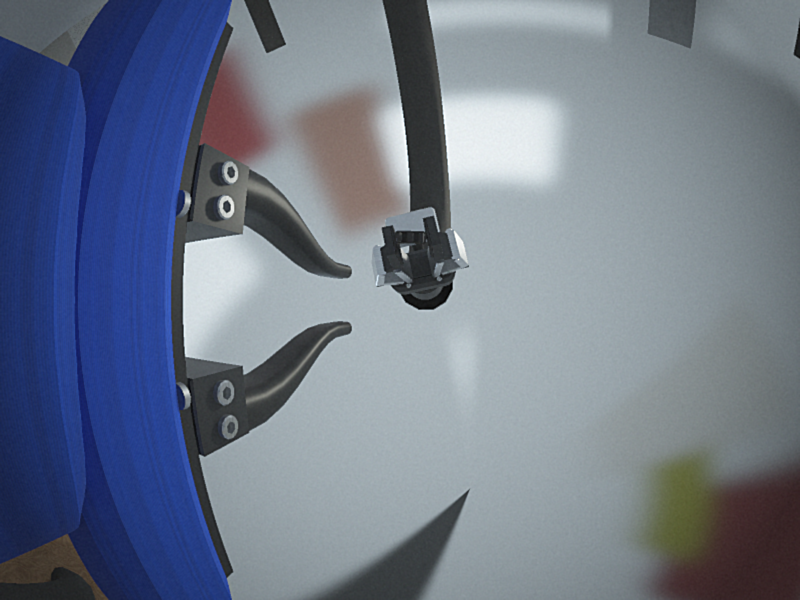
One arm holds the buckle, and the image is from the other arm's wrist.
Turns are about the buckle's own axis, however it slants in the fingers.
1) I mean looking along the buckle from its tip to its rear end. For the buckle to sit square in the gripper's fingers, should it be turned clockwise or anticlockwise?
Anticlockwise
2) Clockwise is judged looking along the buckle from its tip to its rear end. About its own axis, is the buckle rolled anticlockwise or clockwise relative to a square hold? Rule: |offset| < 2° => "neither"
Clockwise
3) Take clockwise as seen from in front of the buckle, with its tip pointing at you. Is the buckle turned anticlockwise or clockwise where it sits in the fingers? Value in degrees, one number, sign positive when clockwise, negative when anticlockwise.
15
